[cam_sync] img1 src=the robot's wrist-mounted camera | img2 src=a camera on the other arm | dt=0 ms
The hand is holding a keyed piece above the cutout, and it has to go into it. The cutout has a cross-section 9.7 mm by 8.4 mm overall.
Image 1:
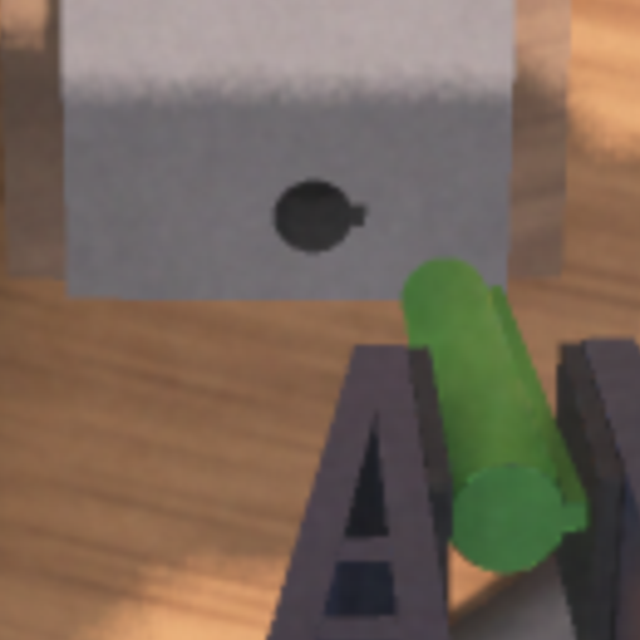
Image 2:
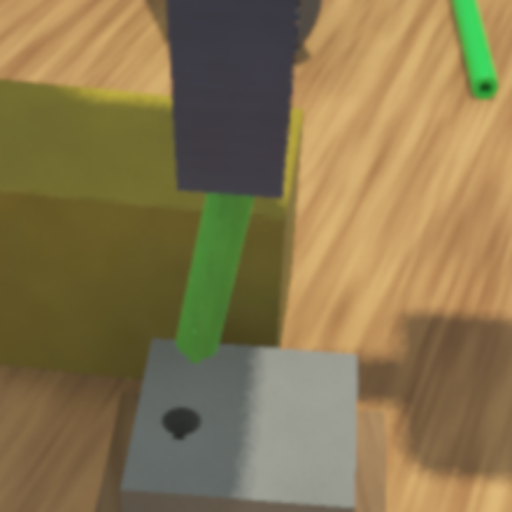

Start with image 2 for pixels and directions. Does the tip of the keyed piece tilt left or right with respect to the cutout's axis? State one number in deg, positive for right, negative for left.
-10

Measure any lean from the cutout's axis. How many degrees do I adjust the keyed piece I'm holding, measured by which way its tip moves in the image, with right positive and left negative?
10°

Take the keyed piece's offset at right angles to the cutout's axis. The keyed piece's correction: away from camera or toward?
Away from the camera.

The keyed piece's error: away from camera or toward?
Toward the camera.

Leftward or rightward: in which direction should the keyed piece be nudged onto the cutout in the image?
Leftward

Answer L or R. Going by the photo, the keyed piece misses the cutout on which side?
R
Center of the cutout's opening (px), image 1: (313, 216)
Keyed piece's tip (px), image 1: (444, 298)
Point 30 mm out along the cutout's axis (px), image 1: (319, 336)
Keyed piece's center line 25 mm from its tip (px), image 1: (466, 374)
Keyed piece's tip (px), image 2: (196, 345)
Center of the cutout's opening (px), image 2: (181, 421)
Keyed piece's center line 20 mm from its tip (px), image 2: (216, 260)
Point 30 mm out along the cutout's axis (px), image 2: (180, 311)
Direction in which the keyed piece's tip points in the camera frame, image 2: [-0.22, 0.68, 0.70]
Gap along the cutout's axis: 31 mm
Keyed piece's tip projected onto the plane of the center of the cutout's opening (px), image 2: (196, 461)
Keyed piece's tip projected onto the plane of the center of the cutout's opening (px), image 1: (421, 176)

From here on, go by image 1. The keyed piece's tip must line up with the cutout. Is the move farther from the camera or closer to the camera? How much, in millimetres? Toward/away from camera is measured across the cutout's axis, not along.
3 mm farther
